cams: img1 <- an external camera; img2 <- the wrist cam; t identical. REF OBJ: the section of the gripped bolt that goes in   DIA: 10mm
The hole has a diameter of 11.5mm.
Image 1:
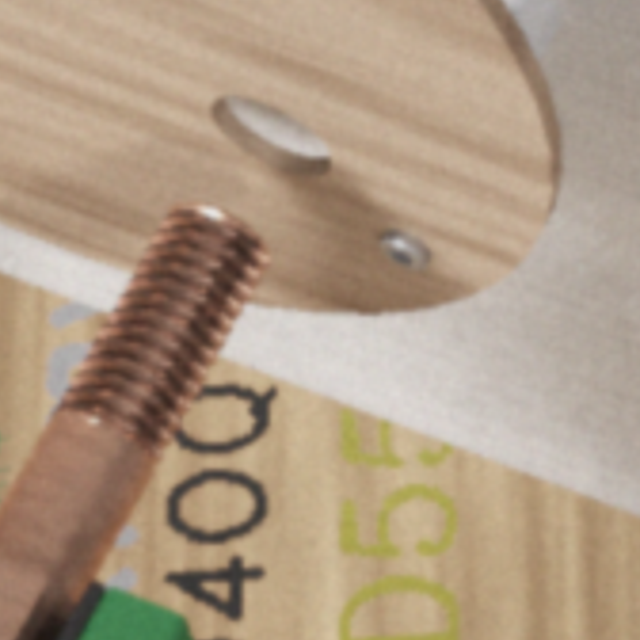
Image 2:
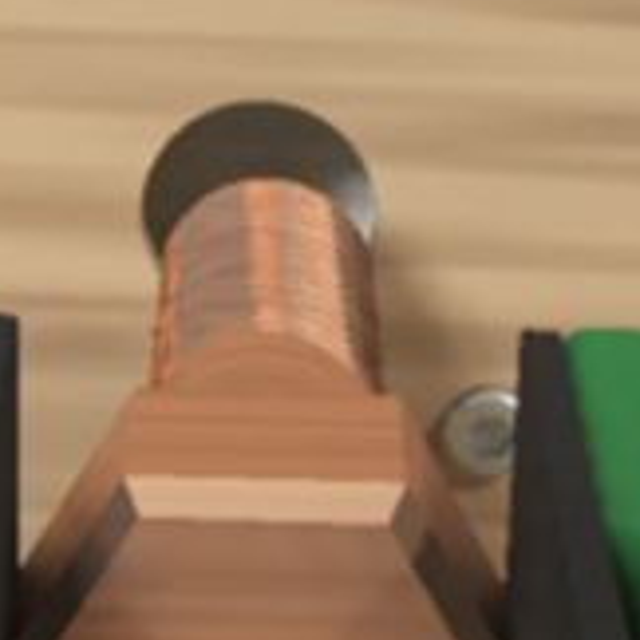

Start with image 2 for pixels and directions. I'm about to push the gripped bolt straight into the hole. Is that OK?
Yes. It's lined up and straight, so push it straight in.
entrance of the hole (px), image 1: [271, 136]
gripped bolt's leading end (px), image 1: [221, 233]
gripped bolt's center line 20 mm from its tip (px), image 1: [109, 432]
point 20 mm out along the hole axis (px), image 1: [161, 331]
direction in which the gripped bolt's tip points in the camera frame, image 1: [0.40, -0.75, 0.53]
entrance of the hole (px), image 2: [258, 215]
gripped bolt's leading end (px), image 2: [266, 279]
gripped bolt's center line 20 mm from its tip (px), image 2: [263, 435]
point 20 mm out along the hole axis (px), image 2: [252, 356]
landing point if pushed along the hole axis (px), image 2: [268, 213]
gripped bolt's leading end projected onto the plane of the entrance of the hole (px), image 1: [275, 137]
